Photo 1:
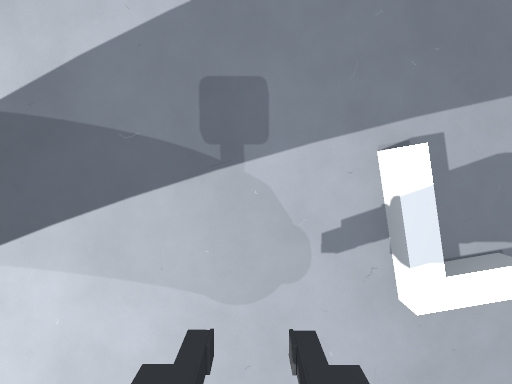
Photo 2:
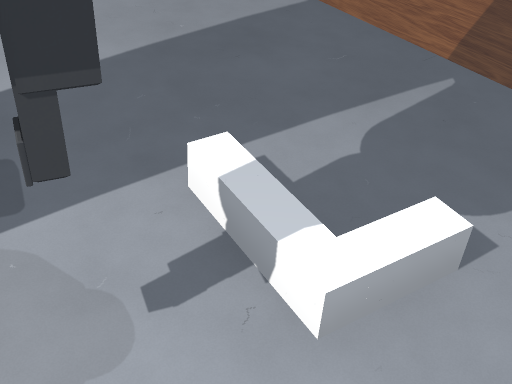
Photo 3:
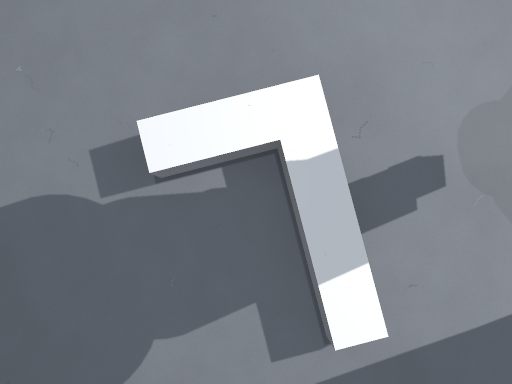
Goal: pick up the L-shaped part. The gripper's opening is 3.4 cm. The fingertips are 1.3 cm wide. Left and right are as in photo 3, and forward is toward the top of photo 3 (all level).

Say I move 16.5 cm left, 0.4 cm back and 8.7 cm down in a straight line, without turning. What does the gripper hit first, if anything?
The L-shaped part
